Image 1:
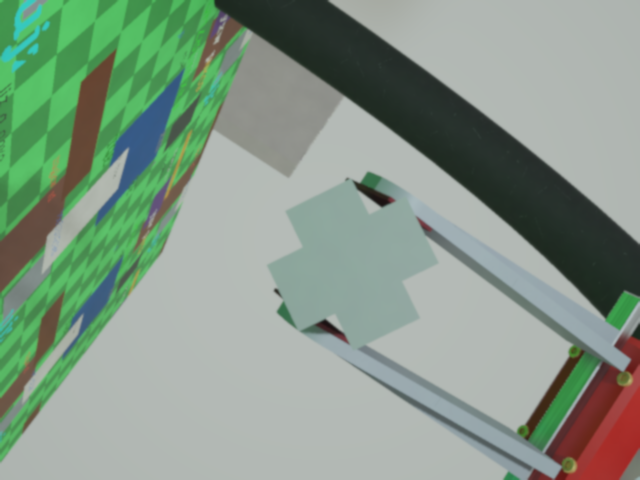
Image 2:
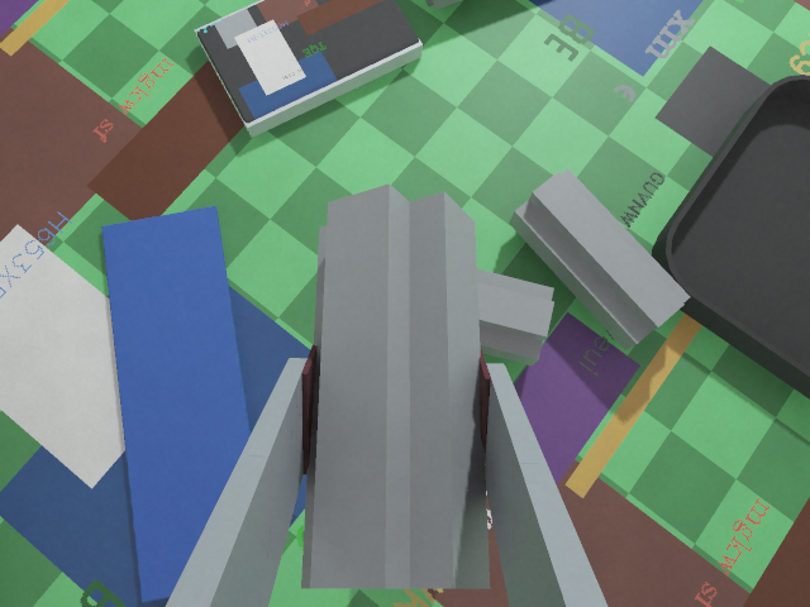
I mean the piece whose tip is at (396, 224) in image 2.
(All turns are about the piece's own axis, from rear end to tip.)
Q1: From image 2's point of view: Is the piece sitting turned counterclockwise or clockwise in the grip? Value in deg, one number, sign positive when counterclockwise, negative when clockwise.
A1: 31
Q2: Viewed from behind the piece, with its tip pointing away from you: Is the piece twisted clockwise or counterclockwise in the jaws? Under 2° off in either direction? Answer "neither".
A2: Counterclockwise
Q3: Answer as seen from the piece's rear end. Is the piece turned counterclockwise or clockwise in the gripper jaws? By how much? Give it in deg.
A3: Counterclockwise, 31°
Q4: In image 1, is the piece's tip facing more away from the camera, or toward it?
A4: Toward
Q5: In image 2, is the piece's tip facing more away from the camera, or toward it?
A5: Away
